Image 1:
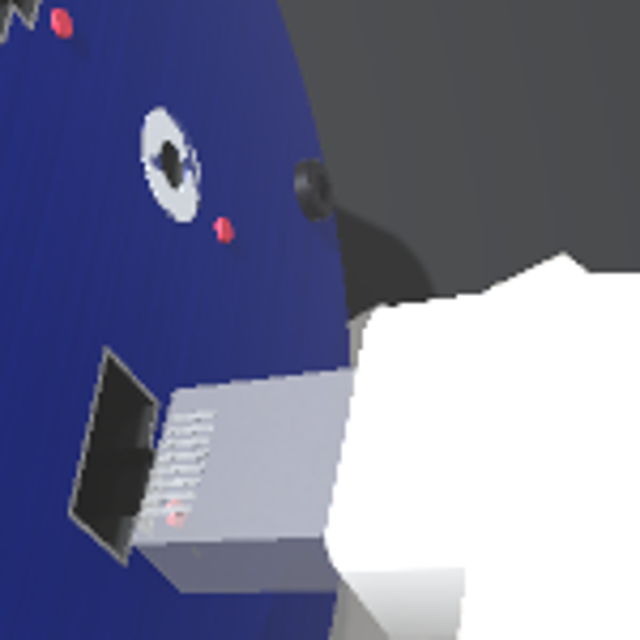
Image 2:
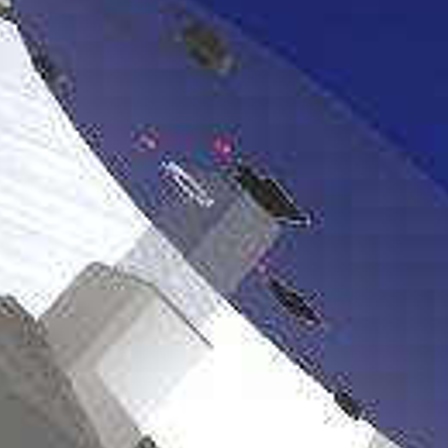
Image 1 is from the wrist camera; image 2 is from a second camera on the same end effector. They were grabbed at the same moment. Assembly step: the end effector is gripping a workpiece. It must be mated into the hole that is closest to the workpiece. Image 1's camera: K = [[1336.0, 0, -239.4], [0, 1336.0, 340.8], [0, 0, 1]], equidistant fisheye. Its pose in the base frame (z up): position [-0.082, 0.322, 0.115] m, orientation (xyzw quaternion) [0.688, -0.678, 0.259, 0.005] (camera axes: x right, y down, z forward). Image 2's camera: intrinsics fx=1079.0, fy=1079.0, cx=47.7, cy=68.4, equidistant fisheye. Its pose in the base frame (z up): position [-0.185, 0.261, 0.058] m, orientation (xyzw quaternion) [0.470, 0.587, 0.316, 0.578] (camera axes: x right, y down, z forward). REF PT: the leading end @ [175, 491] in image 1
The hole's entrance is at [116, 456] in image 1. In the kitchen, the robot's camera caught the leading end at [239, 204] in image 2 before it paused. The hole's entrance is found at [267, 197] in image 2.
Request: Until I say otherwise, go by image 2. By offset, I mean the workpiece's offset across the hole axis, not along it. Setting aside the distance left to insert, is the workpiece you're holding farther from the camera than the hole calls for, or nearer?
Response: Nearer

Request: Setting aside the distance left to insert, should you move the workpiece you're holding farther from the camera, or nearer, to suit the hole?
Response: Farther

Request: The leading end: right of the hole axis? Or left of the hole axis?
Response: left

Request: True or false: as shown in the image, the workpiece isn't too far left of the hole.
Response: False

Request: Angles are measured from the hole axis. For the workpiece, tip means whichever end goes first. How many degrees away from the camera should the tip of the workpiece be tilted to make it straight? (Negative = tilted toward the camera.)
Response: -2°

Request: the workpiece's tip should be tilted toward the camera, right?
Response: yes

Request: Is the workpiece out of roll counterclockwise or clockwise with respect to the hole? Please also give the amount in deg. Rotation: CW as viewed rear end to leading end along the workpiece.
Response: clockwise, 4 degrees
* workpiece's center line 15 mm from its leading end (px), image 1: [383, 476]
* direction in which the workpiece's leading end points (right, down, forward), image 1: [-0.65, 0.12, 0.75]
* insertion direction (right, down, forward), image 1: [-0.69, 0.14, 0.71]
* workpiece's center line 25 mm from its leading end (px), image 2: [92, 371]
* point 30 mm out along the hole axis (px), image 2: [85, 385]
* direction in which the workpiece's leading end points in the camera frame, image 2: [0.67, -0.70, 0.25]
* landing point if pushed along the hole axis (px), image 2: [260, 182]
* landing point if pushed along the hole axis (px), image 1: [130, 495]
